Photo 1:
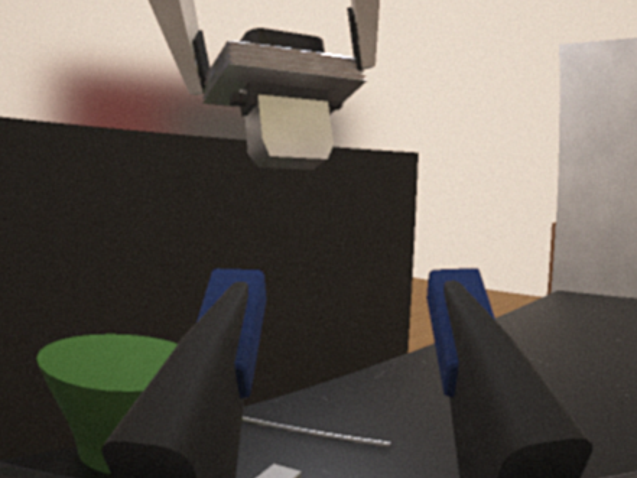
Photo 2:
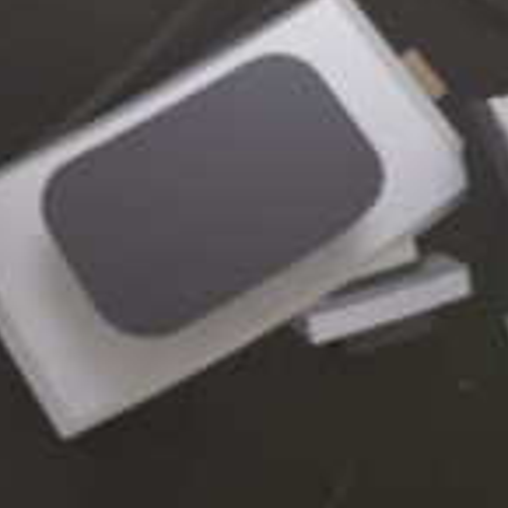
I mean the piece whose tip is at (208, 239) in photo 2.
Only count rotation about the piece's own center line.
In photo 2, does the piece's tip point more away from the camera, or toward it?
away

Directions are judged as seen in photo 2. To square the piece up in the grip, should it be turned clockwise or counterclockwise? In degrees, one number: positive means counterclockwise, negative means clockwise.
-31.1
